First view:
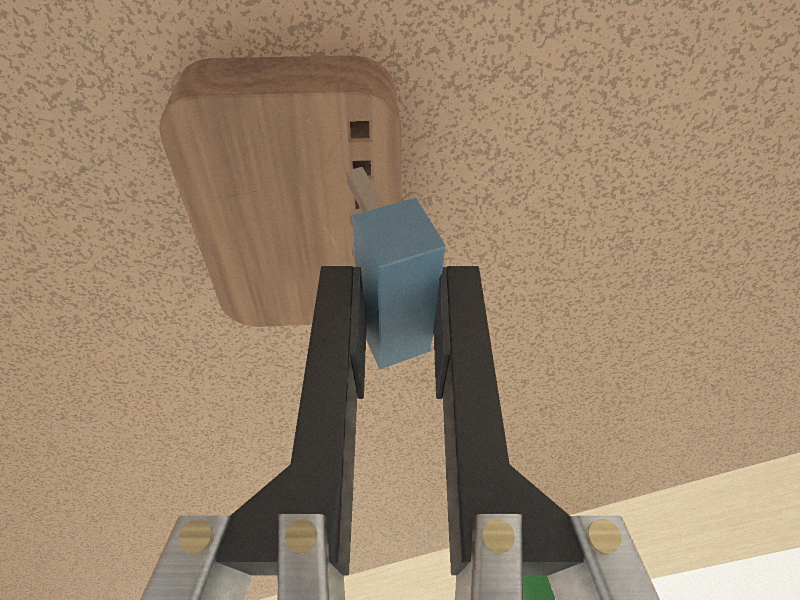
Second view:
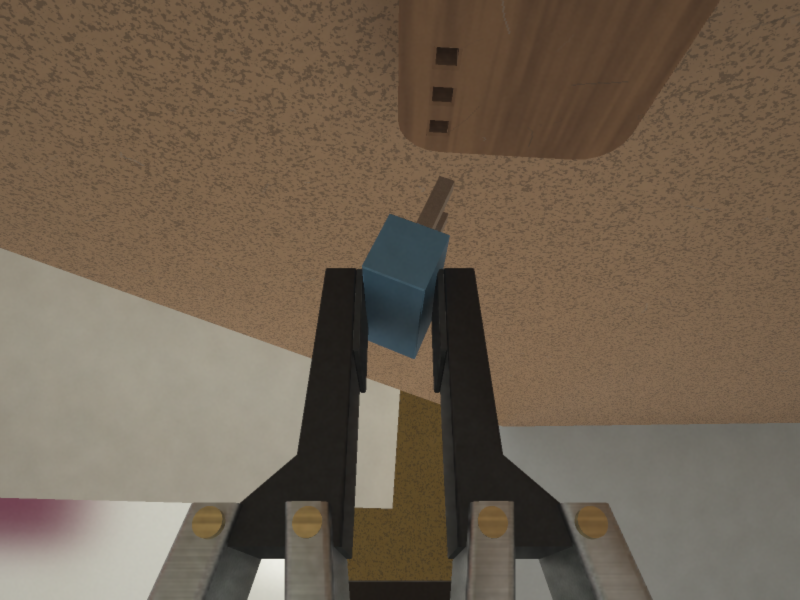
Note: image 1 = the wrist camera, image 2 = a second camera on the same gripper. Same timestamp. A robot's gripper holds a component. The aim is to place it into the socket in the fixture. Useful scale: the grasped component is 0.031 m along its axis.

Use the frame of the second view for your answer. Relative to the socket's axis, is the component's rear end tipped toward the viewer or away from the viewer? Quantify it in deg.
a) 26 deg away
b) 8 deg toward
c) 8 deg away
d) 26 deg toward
b

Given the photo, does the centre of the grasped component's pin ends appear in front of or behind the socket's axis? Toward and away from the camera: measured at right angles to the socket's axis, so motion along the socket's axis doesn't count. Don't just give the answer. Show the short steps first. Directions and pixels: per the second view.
The second view: leading end at (441, 215), socket at (442, 96)
The first view: leading end at (356, 214), socket at (361, 169)
Let g be the gap along the axis, d the offset away from the second view's camera, and s the offset to the right in the second view
s ≈ 0.9 mm
In the second view it looks 27.1 mm out along the axis: 0.74 g + 0.68 d = 27.1
In the first view it looks 10.2 mm out along the axis: 0.57 g - 0.82 d + 0.06 s = 10.2
Solving: g = 29.3 mm, d = 8.0 mm
=> behind

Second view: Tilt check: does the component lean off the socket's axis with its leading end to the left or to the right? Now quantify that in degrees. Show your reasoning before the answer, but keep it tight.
Leading end at (441, 215)
30 mm back along its center line: (392, 317)
If it were straight, that would be at (436, 332)
The difference has a component of 43.5 px to the left
At about 4.48 px/mm, that's 43.5 / 4.48 = 9.7 mm
Its rear end leans asin(9.7 / 30) = 19° that way, so its leading end points to the right
=> 19 deg right
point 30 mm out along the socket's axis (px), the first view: (364, 241)
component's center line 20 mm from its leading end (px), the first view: (389, 277)
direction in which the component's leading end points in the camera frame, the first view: [-0.39, -0.75, 0.53]
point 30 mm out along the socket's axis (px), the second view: (437, 199)
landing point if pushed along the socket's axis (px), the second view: (444, 118)
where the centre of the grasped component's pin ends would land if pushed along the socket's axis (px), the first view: (355, 145)
